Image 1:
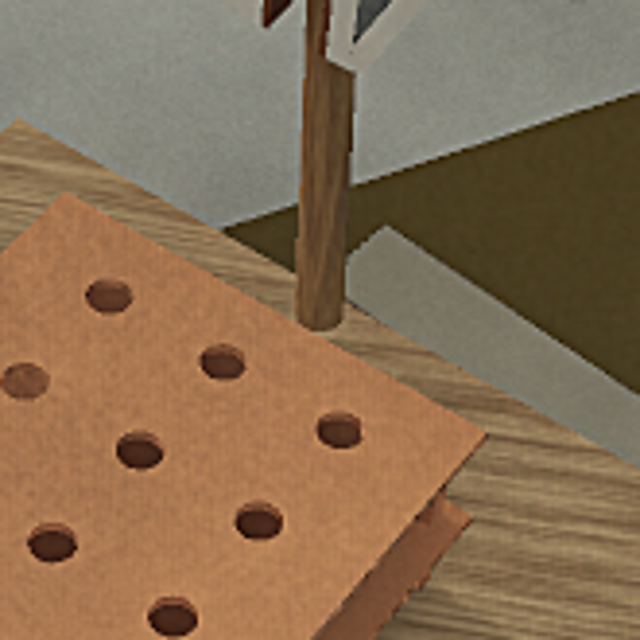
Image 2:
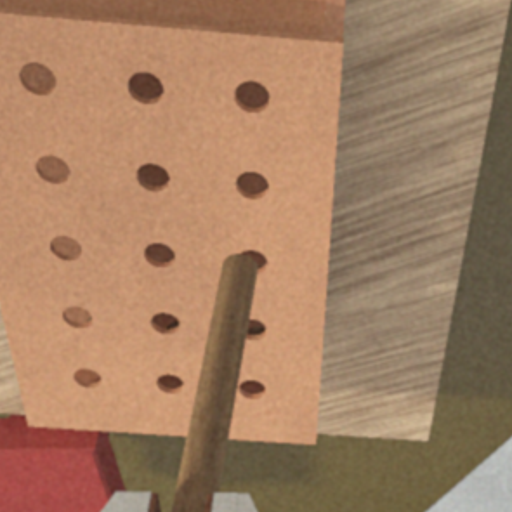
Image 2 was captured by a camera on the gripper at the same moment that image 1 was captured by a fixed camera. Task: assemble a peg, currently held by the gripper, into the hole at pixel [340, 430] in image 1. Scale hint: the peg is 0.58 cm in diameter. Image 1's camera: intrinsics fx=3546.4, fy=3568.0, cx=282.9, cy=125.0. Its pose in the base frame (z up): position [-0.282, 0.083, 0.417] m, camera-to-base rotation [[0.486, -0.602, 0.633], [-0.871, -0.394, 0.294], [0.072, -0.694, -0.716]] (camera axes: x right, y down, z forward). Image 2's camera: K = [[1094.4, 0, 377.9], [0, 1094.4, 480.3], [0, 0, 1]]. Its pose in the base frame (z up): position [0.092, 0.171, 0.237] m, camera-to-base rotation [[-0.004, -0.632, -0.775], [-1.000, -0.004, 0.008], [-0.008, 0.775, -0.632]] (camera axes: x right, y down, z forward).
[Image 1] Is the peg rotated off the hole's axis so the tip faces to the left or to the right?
Right

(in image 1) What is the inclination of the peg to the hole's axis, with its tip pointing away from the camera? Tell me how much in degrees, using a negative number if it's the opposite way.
0.4

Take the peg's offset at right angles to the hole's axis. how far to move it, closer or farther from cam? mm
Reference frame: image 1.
farther, 9.7 mm

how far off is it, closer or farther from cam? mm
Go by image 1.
closer, 9.7 mm
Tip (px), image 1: (319, 313)
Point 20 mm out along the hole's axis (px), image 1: (353, 327)
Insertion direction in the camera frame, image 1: [-0.07, 0.69, 0.72]
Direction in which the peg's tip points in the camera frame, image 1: [-0.02, 0.69, 0.72]
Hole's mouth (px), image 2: (252, 97)
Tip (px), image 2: (240, 267)
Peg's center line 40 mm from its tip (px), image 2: (203, 458)
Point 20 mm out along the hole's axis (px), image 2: (242, 165)
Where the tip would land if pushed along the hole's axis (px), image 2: (256, 149)
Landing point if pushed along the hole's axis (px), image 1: (298, 484)
